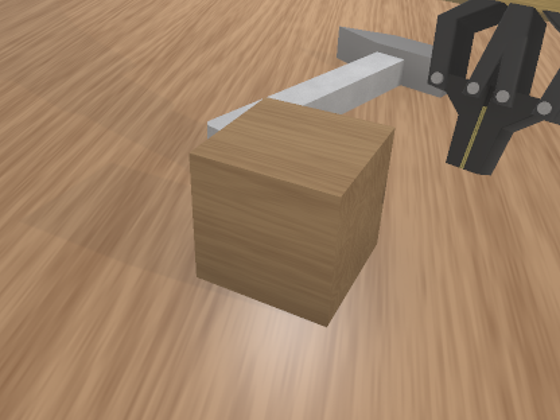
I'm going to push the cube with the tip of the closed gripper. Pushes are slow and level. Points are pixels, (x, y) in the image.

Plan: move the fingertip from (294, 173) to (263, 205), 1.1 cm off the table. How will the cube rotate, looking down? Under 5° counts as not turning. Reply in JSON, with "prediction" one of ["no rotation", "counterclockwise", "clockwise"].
{"prediction": "counterclockwise"}
